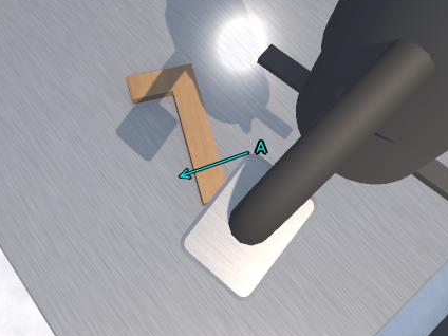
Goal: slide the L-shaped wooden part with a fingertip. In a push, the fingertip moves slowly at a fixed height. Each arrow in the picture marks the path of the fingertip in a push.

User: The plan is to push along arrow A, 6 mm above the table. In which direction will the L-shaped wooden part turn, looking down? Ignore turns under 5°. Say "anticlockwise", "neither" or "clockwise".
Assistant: clockwise
